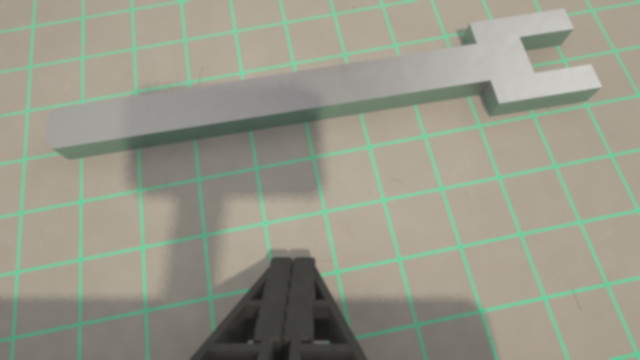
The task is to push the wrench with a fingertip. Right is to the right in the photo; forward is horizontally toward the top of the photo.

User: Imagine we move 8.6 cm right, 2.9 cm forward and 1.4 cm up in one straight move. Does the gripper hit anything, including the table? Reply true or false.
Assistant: false

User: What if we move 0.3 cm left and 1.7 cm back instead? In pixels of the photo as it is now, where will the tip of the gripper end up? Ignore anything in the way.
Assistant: [281, 341]
